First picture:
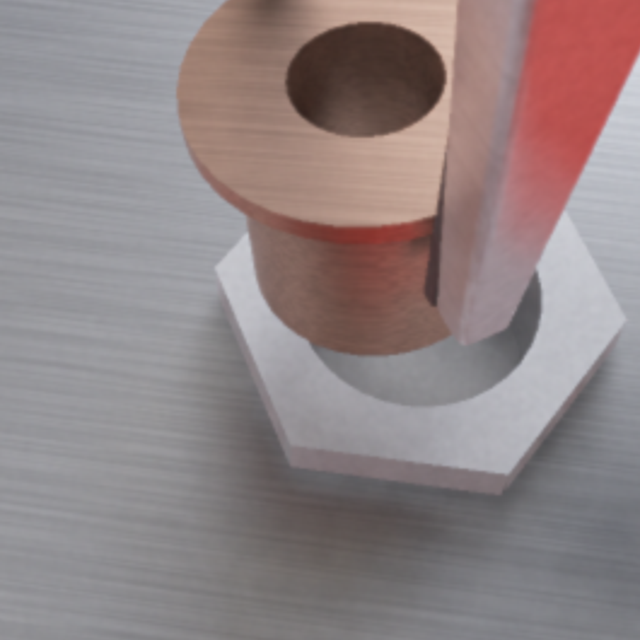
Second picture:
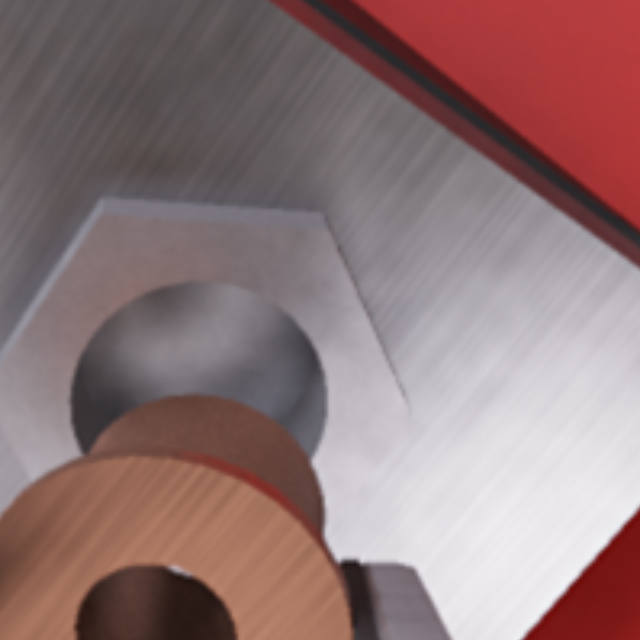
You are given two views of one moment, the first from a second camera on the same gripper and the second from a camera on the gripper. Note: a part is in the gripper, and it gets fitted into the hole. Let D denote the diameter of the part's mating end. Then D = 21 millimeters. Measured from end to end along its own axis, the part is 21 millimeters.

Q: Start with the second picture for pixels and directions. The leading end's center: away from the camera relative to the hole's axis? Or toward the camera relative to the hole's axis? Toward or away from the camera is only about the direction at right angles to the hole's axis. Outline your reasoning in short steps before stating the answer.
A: The second picture: leading end at (200, 512), hole at (199, 407)
The first picture: leading end at (376, 254), hole at (418, 293)
Let g be the gap along the axis, d the offset away from the second picture's camera, and s the offset to the right in the second picture
s ≈ -0.4 mm
In the second picture it looks 8.7 mm out along the axis: 0.37 g + 0.93 d = 8.7
In the first picture it looks 2.8 mm out along the axis: 0.47 g - 0.56 d - 0.69 s = 2.8
Solving: g = 11.2 mm, d = 4.9 mm
=> away
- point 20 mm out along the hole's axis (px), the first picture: (435, 179)
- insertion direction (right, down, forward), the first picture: [0.01, 0.47, 0.88]
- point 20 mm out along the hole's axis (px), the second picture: (204, 503)
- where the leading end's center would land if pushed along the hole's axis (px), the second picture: (197, 458)
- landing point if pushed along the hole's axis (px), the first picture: (370, 313)
